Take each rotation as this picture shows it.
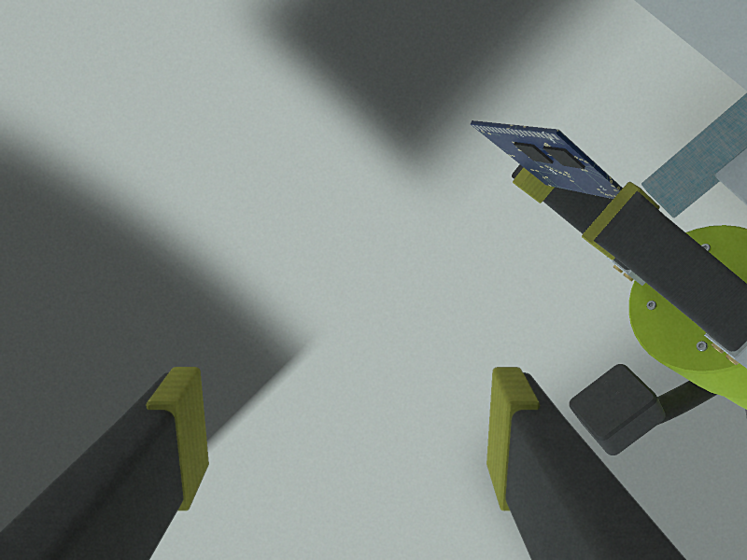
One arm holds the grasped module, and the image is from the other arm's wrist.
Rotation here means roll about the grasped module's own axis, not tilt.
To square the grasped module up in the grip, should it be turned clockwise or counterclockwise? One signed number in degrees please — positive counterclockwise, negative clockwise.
-17.6
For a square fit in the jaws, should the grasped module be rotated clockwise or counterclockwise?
Clockwise
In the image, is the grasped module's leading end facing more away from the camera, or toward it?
Toward
